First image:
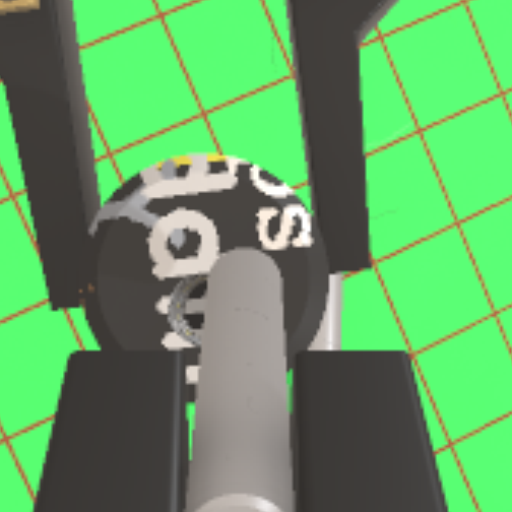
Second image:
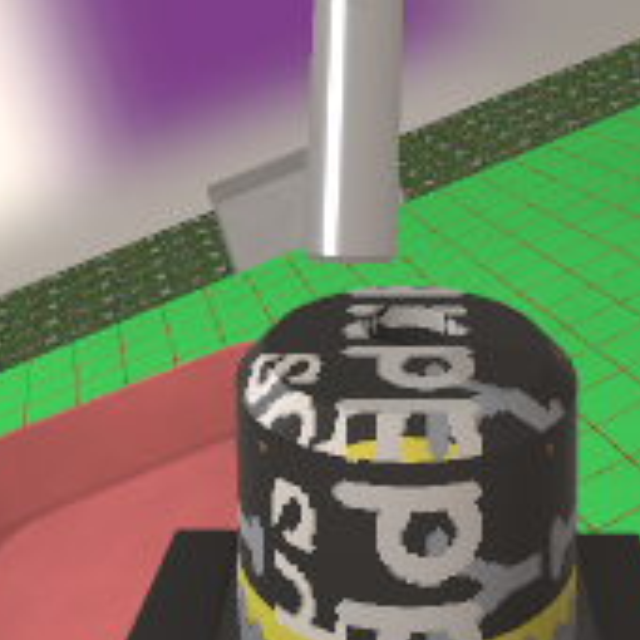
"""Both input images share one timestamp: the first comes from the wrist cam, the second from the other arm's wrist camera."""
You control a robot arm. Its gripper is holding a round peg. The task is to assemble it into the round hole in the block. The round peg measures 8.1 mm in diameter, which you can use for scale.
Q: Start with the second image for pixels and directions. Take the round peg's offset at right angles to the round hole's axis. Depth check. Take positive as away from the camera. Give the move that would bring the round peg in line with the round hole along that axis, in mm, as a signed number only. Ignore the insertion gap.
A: +2
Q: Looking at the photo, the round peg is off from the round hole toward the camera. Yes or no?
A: Yes
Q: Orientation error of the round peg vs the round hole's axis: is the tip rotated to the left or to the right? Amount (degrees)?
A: left, 2°
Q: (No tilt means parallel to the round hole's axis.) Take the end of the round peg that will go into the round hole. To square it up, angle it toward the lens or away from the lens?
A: Away from the lens
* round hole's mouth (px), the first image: (204, 309)
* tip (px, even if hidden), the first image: (244, 281)
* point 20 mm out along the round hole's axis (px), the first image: (195, 308)
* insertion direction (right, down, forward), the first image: [0.01, -0.04, 1.00]
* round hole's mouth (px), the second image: (408, 324)
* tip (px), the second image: (349, 261)
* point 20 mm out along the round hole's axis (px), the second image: (407, 99)
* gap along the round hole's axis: 7 mm
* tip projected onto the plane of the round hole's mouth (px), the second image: (350, 336)
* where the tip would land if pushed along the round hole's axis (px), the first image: (245, 283)
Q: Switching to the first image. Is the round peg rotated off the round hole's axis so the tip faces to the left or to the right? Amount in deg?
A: left, 1°
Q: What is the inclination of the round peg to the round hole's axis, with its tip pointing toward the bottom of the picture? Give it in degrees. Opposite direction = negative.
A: -18
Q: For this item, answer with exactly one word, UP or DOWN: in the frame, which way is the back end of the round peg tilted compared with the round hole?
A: DOWN
